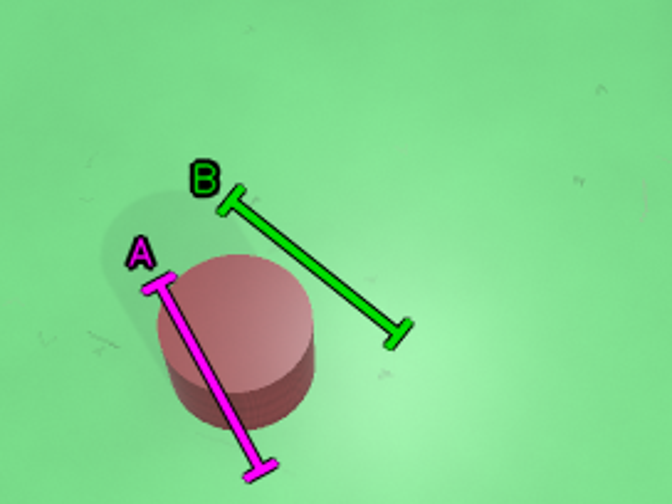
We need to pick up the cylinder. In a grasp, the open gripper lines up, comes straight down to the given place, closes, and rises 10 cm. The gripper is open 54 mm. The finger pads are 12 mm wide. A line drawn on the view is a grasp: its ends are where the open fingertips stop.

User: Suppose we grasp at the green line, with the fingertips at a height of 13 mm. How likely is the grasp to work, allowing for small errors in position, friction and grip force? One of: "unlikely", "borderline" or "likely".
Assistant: unlikely
